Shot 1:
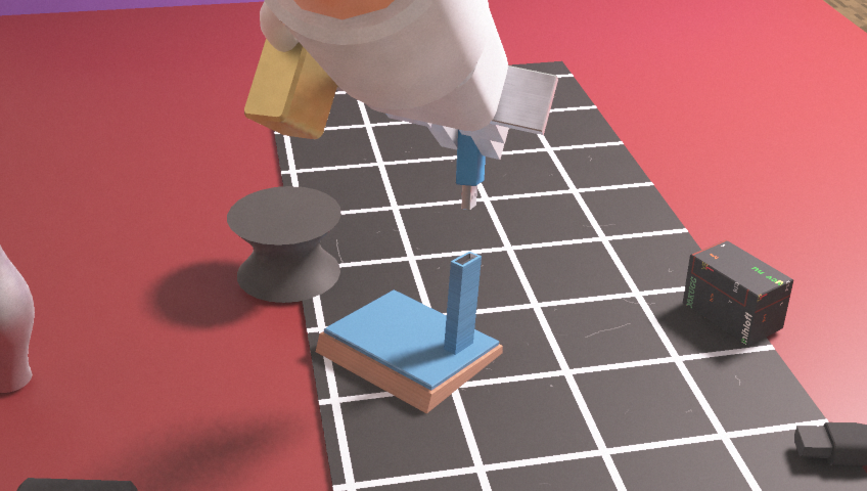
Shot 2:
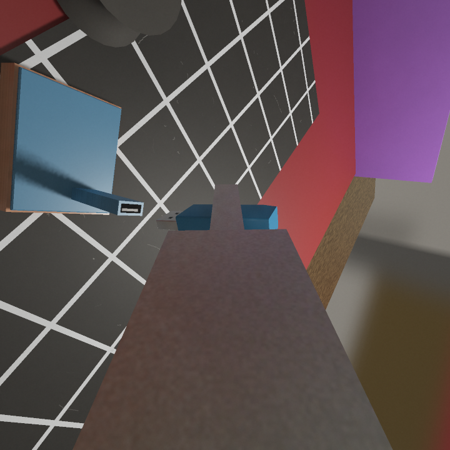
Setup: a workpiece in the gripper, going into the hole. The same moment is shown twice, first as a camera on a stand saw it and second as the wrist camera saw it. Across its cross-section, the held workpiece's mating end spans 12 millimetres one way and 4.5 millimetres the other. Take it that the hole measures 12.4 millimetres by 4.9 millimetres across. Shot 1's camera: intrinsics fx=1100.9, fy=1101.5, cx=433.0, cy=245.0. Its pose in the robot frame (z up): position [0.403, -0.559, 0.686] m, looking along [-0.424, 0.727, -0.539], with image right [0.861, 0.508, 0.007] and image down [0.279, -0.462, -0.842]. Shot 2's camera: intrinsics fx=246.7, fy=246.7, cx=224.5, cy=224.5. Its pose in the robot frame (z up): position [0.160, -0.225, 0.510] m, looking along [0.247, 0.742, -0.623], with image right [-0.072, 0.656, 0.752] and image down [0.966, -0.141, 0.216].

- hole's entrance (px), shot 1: (466, 258)
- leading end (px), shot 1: (468, 207)
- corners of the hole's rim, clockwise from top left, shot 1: (454, 261), (470, 252), (477, 256), (462, 265)
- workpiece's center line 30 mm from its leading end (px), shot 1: (471, 145)
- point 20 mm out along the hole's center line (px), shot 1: (469, 222)
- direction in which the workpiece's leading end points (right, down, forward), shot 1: [-0.04, 0.97, 0.24]
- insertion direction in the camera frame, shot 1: [-0.06, 0.88, 0.48]
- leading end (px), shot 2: (164, 219)
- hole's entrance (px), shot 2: (131, 208)
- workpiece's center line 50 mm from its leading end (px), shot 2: (270, 223)
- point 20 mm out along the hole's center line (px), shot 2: (155, 215)
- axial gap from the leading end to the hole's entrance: 29.1 mm
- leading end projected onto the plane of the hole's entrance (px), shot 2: (128, 208)
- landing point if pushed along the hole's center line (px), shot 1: (464, 260)
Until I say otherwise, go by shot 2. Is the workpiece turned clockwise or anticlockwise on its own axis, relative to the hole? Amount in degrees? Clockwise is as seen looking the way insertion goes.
anticlockwise, 22°
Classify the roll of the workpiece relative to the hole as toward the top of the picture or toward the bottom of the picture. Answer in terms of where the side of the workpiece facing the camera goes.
down
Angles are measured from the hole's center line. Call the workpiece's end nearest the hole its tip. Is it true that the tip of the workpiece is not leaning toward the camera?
No
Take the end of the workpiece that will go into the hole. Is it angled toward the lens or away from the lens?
Toward the lens
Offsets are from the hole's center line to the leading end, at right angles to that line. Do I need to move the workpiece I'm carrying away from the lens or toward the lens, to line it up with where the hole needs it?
I need to move it away from the lens.
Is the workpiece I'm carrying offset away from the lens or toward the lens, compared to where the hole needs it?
It's offset toward the lens.
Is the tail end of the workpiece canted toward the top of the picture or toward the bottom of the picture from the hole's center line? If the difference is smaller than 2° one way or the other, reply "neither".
up
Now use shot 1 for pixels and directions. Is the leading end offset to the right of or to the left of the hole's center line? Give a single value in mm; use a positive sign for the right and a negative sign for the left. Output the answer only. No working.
-1.0
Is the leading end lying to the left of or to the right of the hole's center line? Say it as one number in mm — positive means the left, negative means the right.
1.0
